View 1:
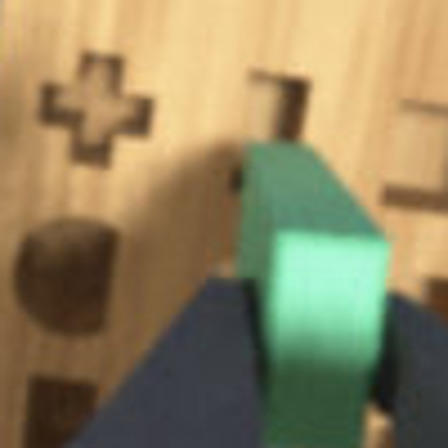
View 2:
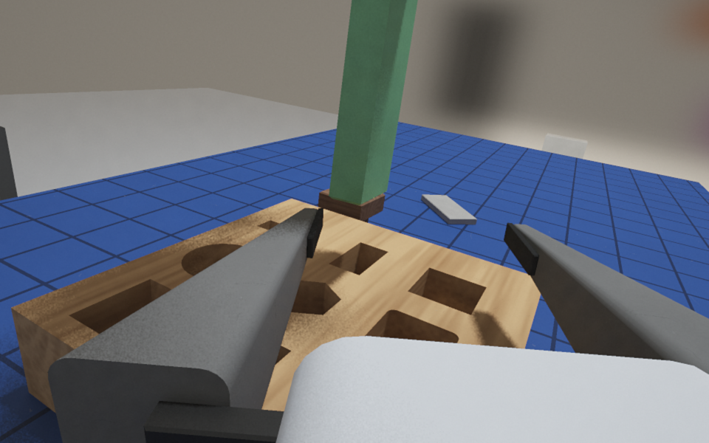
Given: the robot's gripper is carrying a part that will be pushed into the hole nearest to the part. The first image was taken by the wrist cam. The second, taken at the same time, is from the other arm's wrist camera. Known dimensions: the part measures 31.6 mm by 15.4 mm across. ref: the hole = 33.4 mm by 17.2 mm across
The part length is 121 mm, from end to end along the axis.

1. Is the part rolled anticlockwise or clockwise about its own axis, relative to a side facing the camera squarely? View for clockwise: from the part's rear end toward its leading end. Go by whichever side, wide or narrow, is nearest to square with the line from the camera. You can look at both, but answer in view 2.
Clockwise

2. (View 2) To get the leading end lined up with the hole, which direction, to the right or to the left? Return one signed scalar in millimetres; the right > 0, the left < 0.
4.5

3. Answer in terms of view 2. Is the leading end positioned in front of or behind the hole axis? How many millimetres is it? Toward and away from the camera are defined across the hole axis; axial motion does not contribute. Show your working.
Leading end at (359, 195), hole at (360, 257)
Gap along the axis ≈ 36.5 mm
Pushed straight in, it lands at (349, 265)
Its miss has a component of 9.4 px toward the viewer
Scale that way ≈ 0.91 px/mm
Offset = 9.4 / 0.91 = 10.3 mm
So: 10.3 mm in front

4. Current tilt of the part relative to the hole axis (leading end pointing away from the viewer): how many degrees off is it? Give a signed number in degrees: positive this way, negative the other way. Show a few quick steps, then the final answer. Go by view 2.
If it were straight, the part would be seen about 71° from end-on
It's seen about 75° from end-on
Its rear end leans 75 - 71 = 4° away from the viewer, so its leading end points toward the viewer
So: -4

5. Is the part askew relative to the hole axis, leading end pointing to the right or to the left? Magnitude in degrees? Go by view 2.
0°
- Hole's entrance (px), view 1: (270, 136)
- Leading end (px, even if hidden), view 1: (273, 206)
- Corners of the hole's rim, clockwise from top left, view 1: (248, 69), (313, 78), (291, 200), (229, 191)
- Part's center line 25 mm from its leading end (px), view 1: (279, 225)
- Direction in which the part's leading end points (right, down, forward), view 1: [0.05, -0.25, 0.97]
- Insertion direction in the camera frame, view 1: [0.04, -0.31, 0.95]
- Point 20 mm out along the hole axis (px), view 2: (365, 221)
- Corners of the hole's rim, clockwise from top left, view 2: (328, 263), (360, 242), (388, 251), (359, 275)
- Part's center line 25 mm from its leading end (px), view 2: (366, 141)
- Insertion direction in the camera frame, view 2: [-0.12, 0.92, 0.38]
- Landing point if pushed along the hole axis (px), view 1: (264, 176)

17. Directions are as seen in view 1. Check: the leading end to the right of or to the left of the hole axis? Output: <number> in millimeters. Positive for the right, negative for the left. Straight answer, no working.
-1.2
